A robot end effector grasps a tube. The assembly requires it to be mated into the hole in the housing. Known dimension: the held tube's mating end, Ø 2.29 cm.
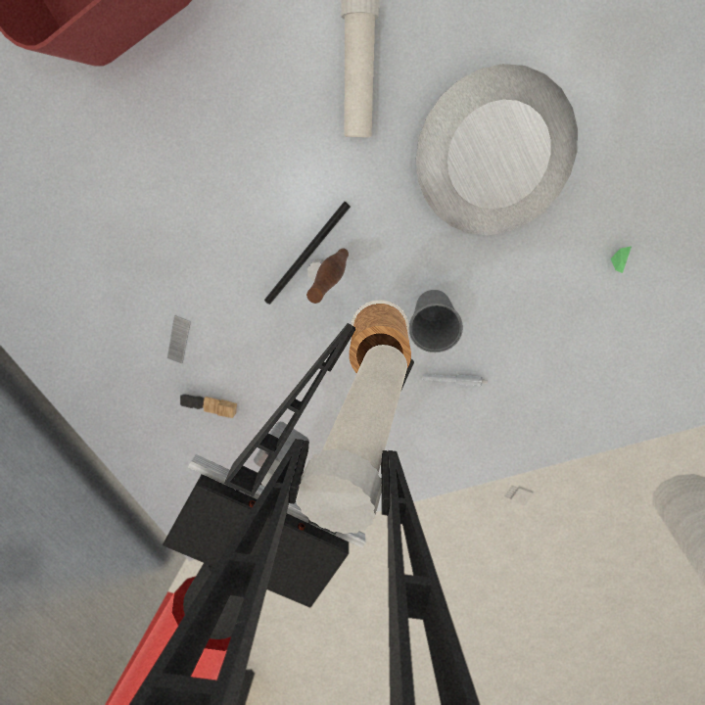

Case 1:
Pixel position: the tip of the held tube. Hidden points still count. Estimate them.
(385, 363)
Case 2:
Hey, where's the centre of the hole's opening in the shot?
(379, 355)
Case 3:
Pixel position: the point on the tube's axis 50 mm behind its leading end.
(363, 424)
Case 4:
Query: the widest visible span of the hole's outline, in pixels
47 px
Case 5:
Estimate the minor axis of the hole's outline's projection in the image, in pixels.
43 px
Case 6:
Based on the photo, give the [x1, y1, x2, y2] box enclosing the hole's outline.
[356, 333, 403, 376]
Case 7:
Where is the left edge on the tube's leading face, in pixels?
(366, 361)
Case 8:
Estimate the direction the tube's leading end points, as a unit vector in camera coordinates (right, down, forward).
[0.25, -0.49, 0.83]
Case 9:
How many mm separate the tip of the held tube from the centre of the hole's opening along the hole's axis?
7.9 mm
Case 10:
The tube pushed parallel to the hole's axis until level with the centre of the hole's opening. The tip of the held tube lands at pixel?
(385, 357)
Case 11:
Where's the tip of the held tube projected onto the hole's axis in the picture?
(380, 361)
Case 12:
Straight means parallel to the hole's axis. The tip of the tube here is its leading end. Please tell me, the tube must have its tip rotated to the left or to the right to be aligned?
To the left.
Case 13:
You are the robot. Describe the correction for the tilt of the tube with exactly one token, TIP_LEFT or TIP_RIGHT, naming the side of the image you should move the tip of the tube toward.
TIP_LEFT
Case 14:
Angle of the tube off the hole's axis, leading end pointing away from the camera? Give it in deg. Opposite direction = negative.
-8
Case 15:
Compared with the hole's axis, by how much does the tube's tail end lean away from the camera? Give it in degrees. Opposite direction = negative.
8
